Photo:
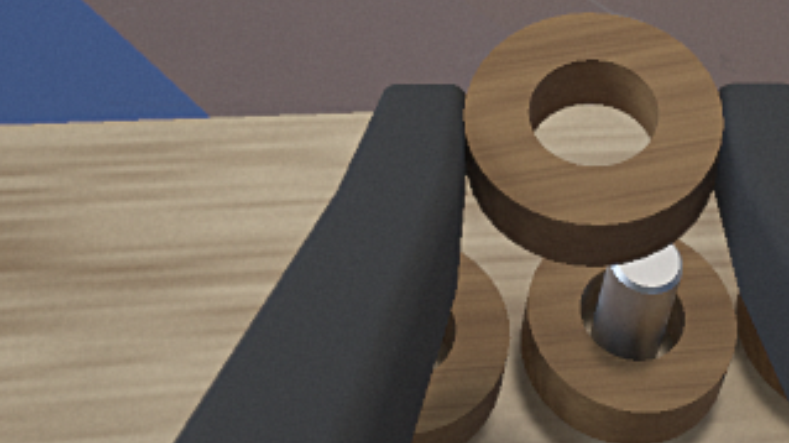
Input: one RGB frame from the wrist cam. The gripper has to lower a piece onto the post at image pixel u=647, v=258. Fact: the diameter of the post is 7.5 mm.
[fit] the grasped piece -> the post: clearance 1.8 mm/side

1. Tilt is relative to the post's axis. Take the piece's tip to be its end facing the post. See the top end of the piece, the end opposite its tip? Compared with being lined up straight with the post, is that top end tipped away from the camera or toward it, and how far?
Toward the camera, 6 degrees.

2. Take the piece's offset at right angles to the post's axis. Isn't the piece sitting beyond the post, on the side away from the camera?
No

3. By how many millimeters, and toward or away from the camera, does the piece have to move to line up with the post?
8.0 mm away from the camera.

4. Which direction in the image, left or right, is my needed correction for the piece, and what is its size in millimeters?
Right, 7.6 mm

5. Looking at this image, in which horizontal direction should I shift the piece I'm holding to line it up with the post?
To the right.

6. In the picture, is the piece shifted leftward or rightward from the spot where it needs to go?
It's shifted leftward.

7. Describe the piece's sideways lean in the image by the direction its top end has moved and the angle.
Left, 6°
